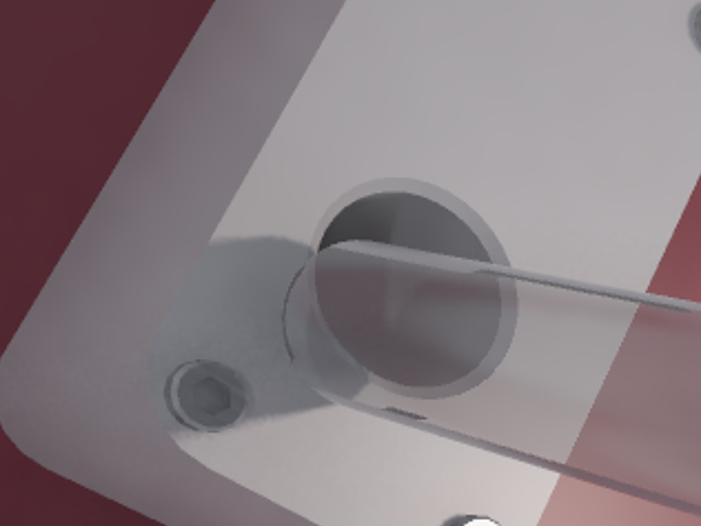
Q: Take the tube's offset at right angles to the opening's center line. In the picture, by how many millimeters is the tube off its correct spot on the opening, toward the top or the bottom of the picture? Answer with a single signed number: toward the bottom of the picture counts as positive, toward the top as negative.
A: +2 mm
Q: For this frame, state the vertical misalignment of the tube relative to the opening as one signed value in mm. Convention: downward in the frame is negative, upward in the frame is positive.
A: -2 mm
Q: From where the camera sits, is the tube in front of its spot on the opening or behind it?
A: in front
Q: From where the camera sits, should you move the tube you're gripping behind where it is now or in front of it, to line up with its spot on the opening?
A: Behind
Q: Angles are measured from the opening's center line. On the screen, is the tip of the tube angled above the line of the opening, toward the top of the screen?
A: Yes
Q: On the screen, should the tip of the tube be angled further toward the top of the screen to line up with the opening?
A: No
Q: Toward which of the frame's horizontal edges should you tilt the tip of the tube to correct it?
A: Toward the bottom edge
